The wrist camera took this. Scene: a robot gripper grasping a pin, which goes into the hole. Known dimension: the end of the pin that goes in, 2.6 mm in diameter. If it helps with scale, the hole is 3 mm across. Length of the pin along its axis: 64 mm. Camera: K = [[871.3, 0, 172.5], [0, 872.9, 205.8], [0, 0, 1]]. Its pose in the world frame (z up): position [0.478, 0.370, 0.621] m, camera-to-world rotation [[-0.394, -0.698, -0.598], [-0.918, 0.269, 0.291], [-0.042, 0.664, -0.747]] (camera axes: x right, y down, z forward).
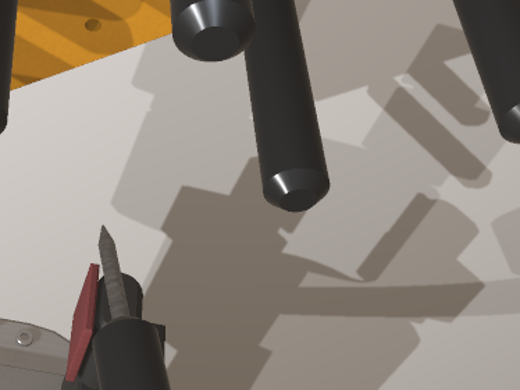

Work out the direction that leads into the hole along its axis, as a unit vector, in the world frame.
[0.22, 0.00, -0.97]
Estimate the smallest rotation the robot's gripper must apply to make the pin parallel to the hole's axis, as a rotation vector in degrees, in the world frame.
[-10, -3, -2]
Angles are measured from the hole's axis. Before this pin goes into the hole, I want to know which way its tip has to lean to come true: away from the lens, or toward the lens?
Toward the lens
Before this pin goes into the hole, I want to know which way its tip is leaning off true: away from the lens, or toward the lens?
Away from the lens
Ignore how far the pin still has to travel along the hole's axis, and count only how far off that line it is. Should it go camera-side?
Yes.
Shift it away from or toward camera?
Toward
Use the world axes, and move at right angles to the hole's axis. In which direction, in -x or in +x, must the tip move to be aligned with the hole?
+x
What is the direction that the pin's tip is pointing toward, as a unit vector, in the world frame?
[0.18, 0.18, -0.97]
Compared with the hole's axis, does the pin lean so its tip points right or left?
left
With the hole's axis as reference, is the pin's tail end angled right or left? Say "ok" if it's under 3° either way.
right
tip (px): [102, 225]
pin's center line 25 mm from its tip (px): [129, 360]
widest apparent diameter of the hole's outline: 17 px
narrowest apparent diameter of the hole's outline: 13 px
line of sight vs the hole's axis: 41.8°
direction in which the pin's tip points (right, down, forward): [-0.20, -0.72, 0.67]
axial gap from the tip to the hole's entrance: 42 mm
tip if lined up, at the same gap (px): [91, 213]
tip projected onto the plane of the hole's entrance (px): [102, 38]
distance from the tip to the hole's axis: 4 mm
